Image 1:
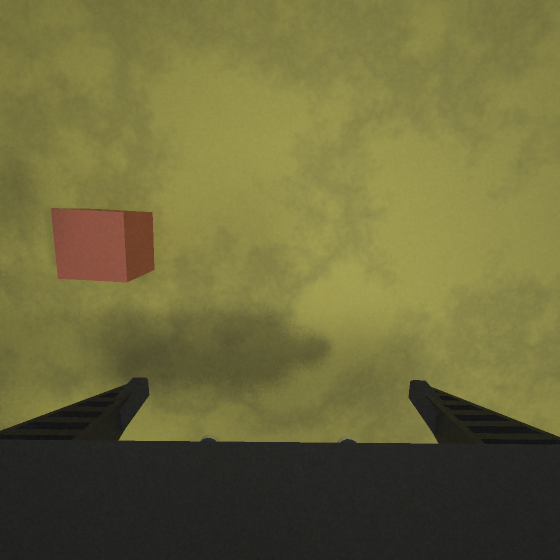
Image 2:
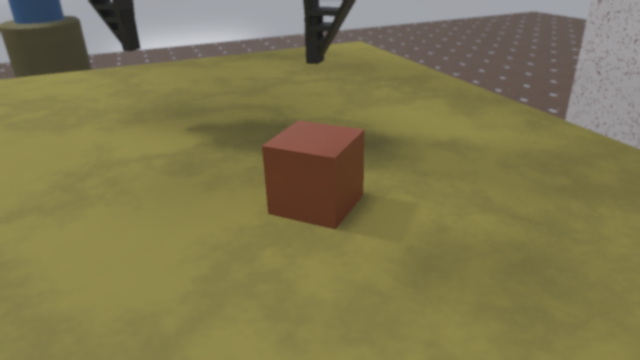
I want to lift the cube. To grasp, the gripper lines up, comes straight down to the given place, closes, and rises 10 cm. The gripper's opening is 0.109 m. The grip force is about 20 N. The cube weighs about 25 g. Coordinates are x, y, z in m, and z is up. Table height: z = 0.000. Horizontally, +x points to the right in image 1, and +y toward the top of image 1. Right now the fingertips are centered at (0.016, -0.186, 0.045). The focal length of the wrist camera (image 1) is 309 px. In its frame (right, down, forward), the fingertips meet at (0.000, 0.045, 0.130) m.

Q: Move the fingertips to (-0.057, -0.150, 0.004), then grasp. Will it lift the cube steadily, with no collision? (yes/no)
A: no

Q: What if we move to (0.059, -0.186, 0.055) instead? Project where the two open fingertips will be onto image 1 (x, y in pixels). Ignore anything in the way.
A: (250, 399) and (529, 402)

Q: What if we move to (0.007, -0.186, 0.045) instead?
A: (128, 386) and (387, 389)

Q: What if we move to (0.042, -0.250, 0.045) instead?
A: (217, 509) and (452, 511)

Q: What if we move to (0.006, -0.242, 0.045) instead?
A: (139, 495) and (376, 498)

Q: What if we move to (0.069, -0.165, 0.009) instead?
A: (277, 311) and (487, 313)
